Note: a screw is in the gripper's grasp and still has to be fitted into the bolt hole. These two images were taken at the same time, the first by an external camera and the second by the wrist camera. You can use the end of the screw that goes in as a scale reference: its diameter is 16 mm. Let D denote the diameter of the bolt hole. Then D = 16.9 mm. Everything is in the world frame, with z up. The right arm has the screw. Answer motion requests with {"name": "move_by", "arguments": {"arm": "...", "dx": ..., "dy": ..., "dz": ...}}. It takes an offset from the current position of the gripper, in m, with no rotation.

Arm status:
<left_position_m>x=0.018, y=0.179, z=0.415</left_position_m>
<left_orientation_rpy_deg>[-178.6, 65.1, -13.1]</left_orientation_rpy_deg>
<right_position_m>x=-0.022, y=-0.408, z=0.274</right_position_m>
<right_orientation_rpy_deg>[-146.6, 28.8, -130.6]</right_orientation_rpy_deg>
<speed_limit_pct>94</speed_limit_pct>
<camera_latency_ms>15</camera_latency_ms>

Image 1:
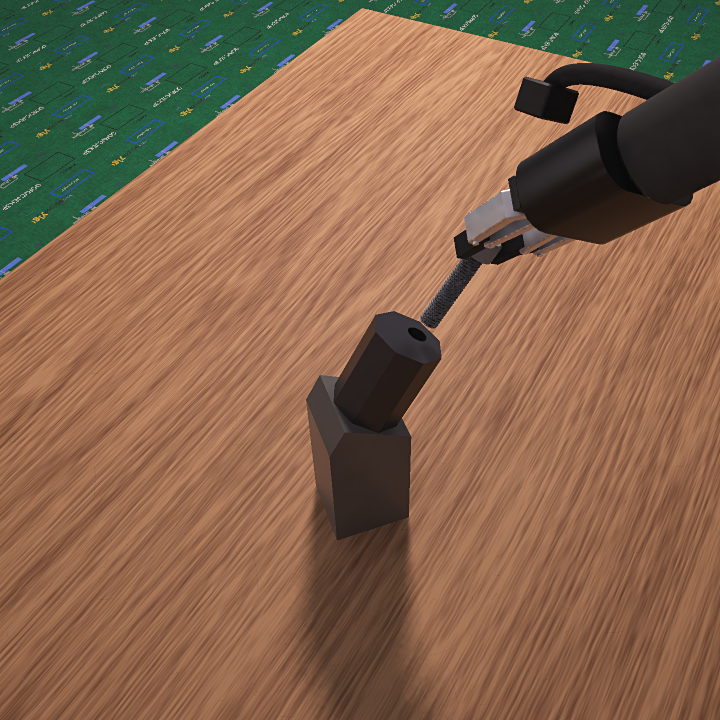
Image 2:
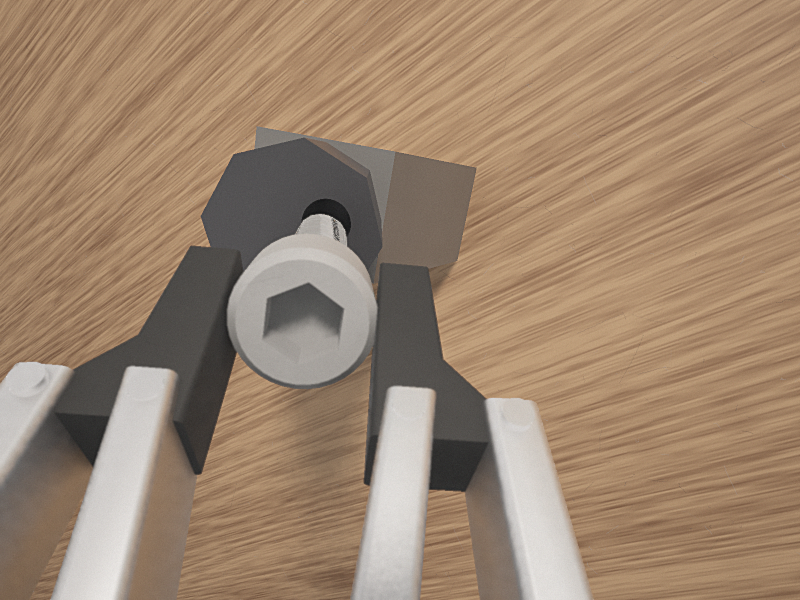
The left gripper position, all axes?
x=0.018, y=0.179, z=0.415
